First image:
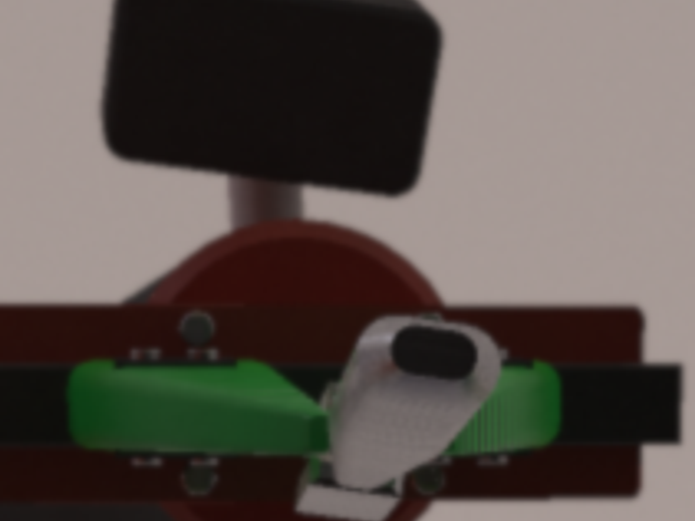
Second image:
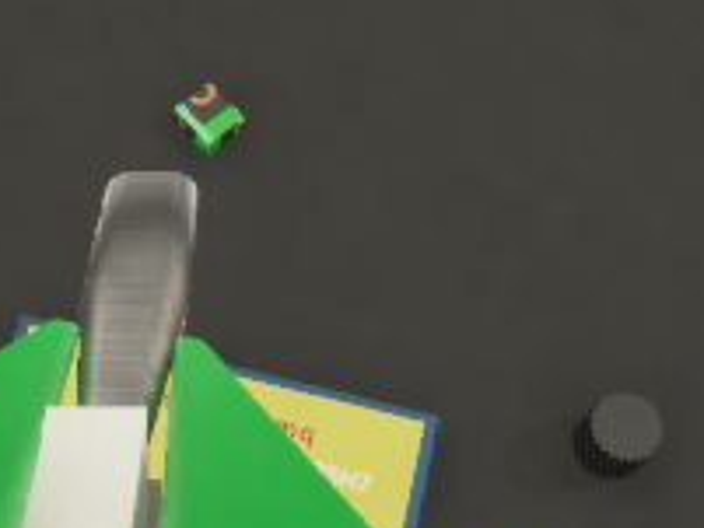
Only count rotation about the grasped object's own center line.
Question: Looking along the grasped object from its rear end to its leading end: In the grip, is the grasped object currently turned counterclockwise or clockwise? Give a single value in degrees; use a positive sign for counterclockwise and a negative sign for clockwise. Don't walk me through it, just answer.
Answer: 8

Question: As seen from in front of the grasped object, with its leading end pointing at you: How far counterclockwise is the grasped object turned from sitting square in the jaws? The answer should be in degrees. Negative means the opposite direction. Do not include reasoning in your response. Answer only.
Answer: -8

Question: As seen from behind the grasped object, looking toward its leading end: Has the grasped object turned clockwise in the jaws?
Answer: No

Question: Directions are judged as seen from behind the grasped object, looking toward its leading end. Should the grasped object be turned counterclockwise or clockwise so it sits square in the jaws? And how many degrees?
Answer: Clockwise, 8°
